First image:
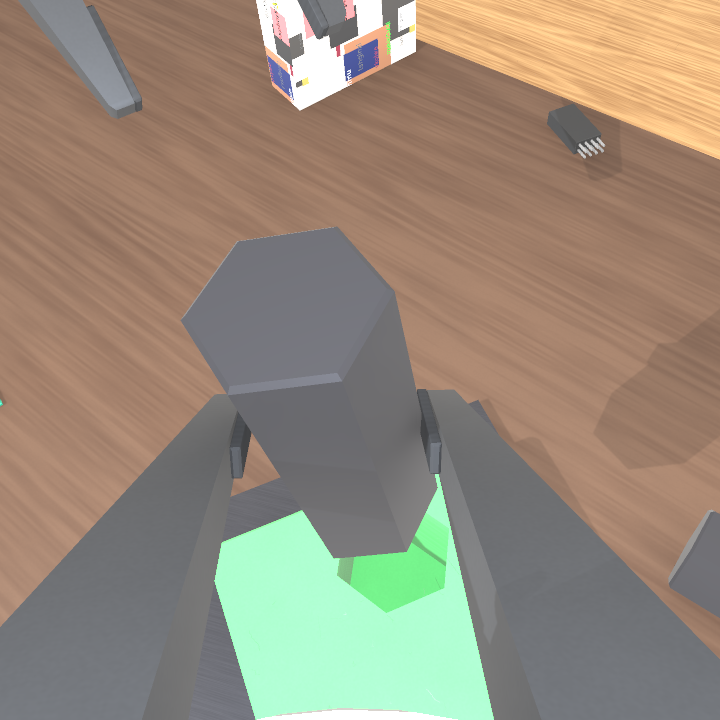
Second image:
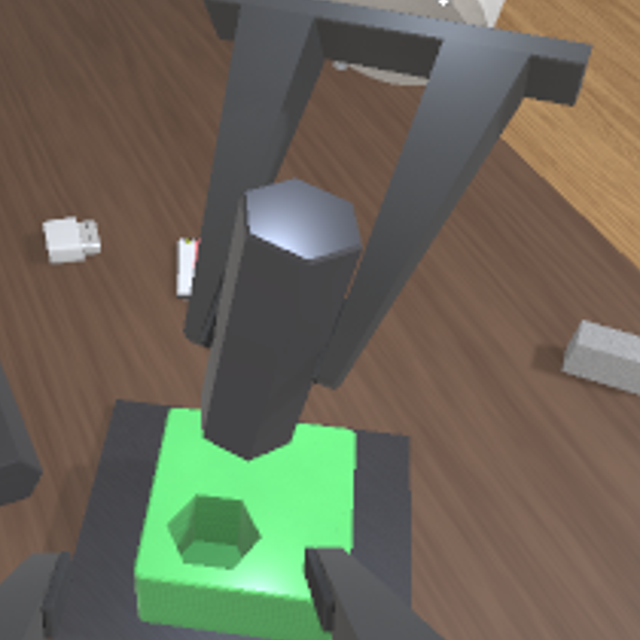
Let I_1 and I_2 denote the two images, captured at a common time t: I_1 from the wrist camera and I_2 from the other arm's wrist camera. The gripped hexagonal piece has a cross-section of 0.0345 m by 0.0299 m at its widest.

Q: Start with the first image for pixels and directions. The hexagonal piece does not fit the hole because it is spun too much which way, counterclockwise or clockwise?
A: clockwise
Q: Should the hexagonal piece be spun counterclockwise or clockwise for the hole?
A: Counterclockwise
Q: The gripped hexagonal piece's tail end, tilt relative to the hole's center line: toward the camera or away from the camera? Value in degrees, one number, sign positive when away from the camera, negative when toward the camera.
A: -2
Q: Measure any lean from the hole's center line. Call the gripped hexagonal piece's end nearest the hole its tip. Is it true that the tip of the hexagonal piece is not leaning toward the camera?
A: Yes
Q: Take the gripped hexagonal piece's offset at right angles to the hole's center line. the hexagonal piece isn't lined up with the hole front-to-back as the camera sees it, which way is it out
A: forward, toward the camera
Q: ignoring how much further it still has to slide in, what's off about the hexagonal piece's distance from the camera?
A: it's too close
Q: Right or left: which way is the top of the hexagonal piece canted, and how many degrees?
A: Left, 6 degrees
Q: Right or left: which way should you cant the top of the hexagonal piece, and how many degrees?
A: Right, 6 degrees
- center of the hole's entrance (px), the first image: [393, 551]
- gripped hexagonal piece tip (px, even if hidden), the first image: [367, 496]
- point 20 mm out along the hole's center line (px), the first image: [391, 527]
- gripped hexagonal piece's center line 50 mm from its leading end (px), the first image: [325, 398]
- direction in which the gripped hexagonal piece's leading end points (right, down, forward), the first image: [0.17, 0.52, 0.84]
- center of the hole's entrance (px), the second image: [213, 530]
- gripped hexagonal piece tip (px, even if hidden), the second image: [244, 422]
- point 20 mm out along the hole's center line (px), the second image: [215, 502]
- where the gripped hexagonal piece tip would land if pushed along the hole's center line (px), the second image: [233, 520]
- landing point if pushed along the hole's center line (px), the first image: [379, 578]
